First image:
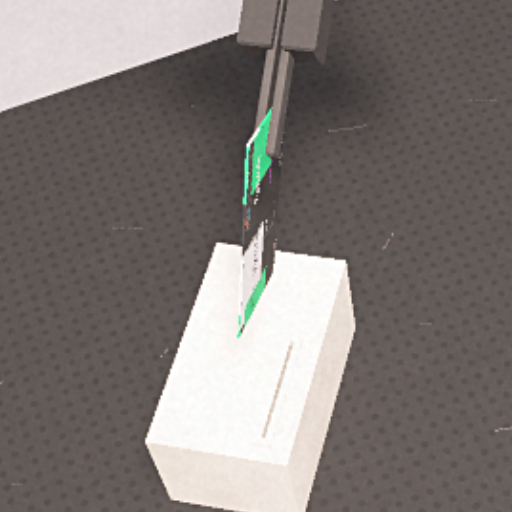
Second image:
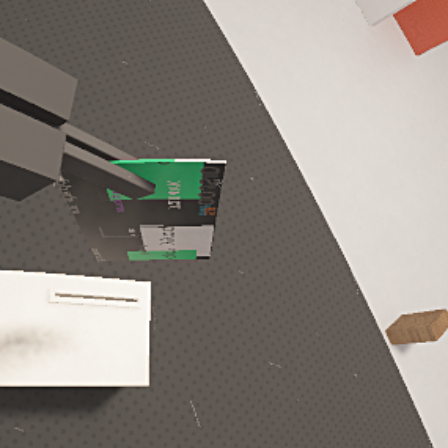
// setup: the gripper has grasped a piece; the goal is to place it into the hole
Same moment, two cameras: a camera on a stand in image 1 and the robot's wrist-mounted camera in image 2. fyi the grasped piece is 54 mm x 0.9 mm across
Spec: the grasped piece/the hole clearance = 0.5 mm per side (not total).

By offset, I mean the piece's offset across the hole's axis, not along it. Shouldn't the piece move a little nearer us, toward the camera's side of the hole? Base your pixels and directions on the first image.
No
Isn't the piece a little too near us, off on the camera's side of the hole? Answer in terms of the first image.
Yes
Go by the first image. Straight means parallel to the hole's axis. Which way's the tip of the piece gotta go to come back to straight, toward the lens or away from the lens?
Away
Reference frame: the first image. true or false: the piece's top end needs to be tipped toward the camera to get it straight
true
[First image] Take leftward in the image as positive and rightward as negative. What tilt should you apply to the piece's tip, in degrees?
-14.4°
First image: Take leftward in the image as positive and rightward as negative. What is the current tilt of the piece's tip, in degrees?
14.4°
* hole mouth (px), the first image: [277, 387]
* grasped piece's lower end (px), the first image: [256, 304]
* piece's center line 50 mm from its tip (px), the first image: [262, 198]
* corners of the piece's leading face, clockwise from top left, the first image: [271, 273], [273, 273], [240, 337], [238, 337]
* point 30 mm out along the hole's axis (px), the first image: [269, 353]
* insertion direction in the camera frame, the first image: [0.05, 0.56, 0.83]
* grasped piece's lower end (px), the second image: [153, 258]
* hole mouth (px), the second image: [97, 297]
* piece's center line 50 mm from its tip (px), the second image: [144, 212]
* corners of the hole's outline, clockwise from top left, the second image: [55, 293], [137, 299], [137, 302], [55, 296]
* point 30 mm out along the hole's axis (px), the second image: [108, 288]
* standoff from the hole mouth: 84 mm
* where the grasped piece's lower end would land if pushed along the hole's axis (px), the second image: [110, 291]
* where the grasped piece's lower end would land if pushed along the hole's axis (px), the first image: [281, 404]
